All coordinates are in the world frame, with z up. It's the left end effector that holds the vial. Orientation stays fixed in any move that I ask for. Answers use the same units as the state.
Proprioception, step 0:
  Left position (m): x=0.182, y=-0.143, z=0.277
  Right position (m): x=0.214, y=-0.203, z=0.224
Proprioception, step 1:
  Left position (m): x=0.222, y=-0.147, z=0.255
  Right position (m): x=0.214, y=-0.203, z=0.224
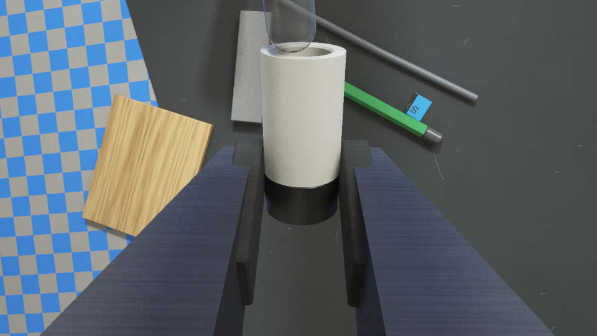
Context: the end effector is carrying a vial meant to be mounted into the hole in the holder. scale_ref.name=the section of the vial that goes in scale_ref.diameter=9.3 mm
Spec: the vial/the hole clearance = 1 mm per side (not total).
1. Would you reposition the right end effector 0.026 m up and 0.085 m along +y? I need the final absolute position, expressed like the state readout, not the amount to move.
x=0.214, y=-0.118, z=0.250
